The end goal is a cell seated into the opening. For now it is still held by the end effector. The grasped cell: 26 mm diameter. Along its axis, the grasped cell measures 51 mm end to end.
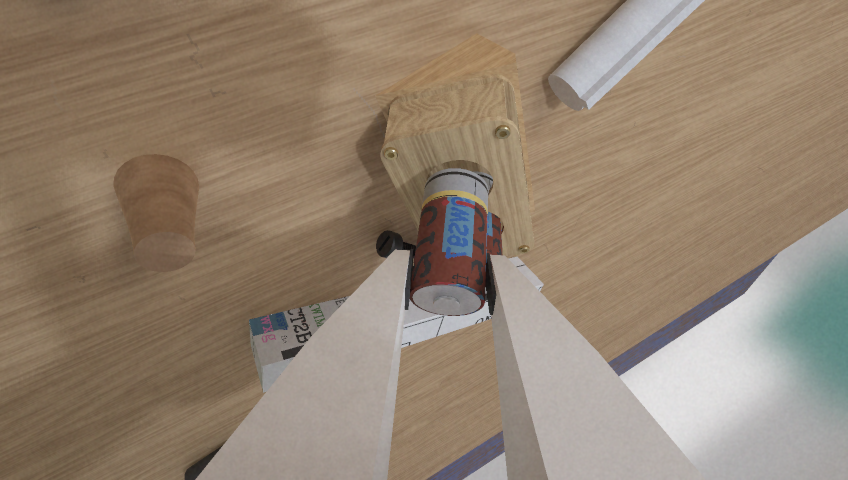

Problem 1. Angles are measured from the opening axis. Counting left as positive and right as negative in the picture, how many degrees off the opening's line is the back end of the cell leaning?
3.0°
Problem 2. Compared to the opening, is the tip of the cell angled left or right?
Right.
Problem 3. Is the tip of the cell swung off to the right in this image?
Yes.
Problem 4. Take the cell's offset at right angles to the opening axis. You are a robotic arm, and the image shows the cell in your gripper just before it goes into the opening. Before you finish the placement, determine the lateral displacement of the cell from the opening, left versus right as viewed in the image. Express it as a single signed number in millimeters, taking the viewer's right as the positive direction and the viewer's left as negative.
-1.2 mm
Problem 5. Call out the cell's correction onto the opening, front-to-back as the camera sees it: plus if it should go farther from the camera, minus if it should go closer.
+3.8 mm
